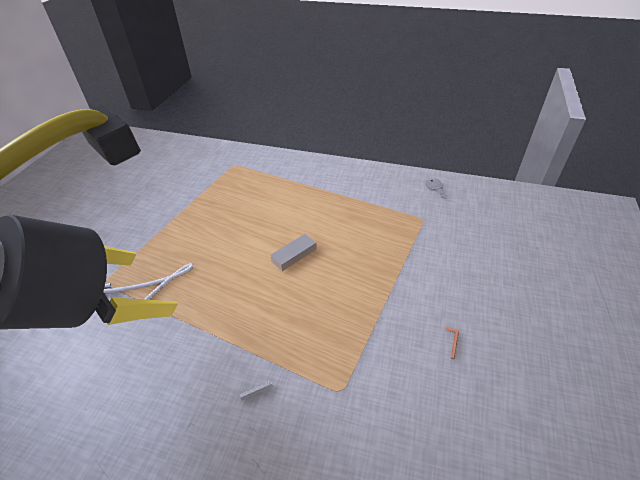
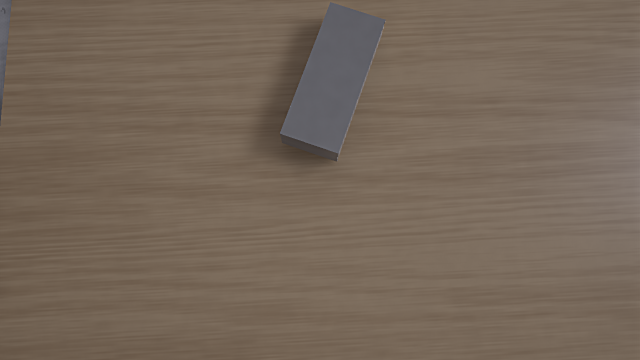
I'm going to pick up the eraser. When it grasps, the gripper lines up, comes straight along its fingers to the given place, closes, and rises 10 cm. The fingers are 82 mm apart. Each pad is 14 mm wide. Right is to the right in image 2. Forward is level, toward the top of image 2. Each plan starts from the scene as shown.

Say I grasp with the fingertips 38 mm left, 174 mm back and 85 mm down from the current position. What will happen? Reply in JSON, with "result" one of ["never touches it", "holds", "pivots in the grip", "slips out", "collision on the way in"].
{"result": "holds"}

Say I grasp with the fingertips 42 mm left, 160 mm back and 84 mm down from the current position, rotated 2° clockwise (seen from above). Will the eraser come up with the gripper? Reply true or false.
true

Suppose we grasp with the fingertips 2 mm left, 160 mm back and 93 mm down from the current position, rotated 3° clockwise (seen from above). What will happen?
A finger hits the eraser on the way in.

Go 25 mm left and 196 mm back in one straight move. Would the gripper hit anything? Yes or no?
No

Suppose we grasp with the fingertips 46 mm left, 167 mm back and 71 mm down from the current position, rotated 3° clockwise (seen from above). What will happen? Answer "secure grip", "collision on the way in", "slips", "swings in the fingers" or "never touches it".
never touches it

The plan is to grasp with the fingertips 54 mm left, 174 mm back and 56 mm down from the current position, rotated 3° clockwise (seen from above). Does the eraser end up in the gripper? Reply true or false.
false

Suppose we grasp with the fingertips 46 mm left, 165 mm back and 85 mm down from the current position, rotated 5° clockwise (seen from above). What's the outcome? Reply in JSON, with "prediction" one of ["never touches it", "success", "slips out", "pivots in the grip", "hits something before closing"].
{"prediction": "success"}

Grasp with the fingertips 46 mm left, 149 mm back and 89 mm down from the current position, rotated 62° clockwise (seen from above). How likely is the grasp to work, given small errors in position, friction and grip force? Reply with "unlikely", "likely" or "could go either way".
could go either way

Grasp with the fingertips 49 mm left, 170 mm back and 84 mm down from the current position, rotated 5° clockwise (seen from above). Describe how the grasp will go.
It's held firmly, and lifts cleanly.
